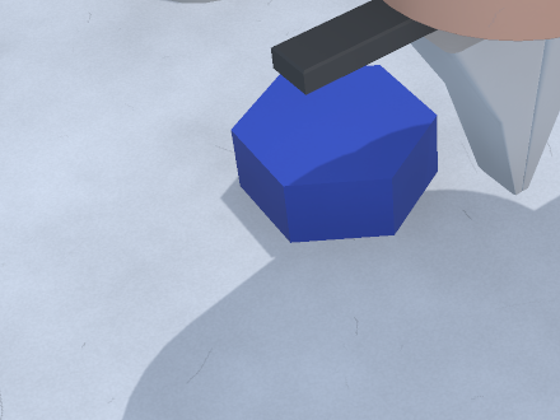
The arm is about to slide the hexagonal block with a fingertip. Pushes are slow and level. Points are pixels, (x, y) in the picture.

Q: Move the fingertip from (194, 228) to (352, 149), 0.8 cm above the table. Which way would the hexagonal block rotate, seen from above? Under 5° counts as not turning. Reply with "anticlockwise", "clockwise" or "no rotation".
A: no rotation
